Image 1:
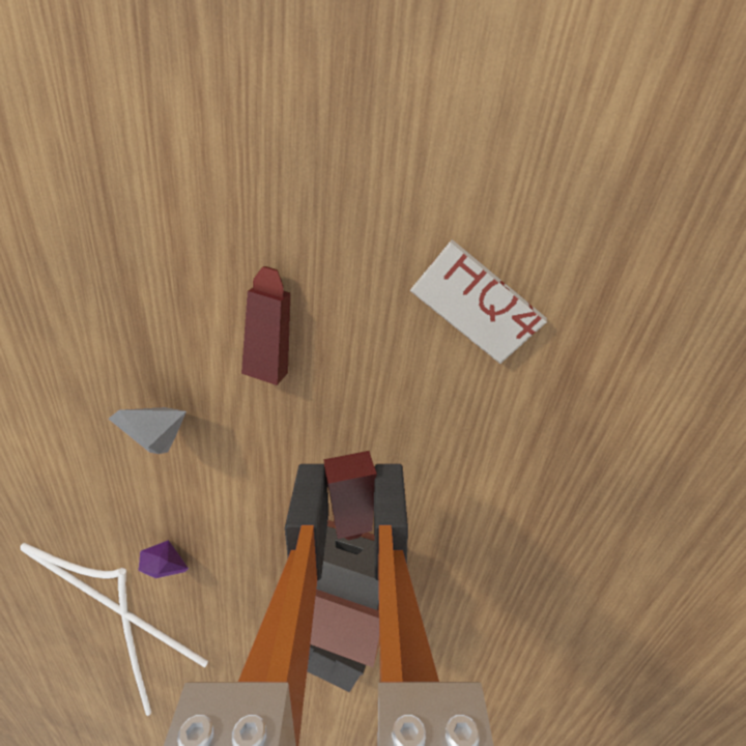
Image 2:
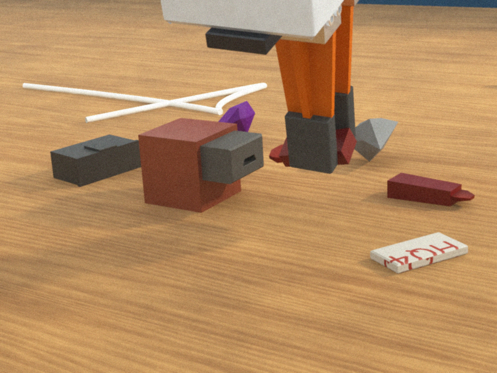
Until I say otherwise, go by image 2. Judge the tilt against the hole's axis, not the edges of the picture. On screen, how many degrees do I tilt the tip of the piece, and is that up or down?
11°, up
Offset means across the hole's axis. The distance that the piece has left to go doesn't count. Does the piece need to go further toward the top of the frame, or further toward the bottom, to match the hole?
Further toward the bottom
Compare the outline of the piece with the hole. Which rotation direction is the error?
Counterclockwise
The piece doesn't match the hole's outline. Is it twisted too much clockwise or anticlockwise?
anticlockwise
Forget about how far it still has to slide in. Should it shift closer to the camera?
No
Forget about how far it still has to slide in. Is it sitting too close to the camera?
Yes
